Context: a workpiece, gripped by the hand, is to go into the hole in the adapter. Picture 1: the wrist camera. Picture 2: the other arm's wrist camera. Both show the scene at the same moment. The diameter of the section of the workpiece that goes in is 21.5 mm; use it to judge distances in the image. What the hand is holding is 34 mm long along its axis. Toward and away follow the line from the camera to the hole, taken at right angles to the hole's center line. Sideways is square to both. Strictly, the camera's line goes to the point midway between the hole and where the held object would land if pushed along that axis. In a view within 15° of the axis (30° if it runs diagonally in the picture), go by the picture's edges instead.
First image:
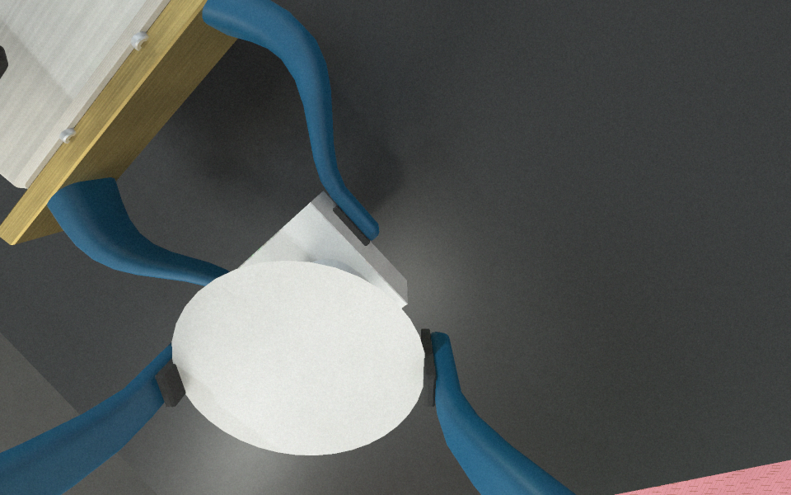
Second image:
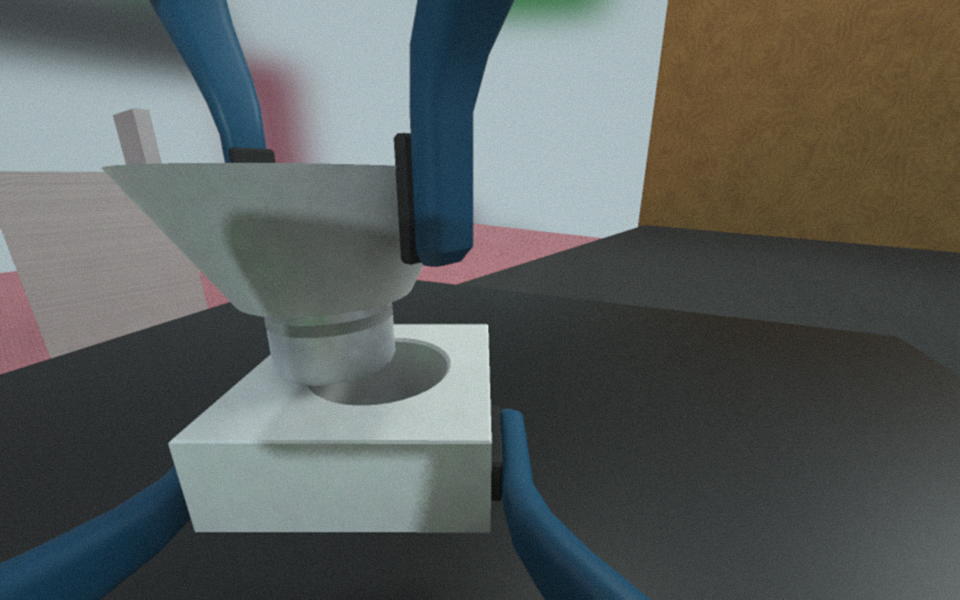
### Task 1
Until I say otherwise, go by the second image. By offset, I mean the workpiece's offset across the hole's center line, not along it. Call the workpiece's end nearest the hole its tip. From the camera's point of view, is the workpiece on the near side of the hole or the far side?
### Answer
The far side.

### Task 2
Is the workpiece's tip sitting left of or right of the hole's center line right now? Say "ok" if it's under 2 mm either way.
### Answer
Left

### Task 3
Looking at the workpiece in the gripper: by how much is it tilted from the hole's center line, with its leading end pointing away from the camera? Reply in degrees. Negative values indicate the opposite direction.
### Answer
-2

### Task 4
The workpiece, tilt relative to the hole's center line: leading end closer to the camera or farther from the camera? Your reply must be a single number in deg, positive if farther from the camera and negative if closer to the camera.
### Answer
-2
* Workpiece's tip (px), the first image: (330, 289)
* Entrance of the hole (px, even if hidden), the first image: (307, 301)
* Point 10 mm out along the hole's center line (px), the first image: (297, 319)
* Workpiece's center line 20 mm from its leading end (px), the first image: (316, 331)
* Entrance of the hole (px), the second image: (381, 365)
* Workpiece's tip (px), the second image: (337, 359)
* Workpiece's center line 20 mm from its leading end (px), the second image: (325, 254)
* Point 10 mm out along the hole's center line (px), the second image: (377, 315)
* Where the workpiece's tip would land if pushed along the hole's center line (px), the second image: (338, 362)
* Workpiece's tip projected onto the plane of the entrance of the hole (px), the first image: (330, 288)
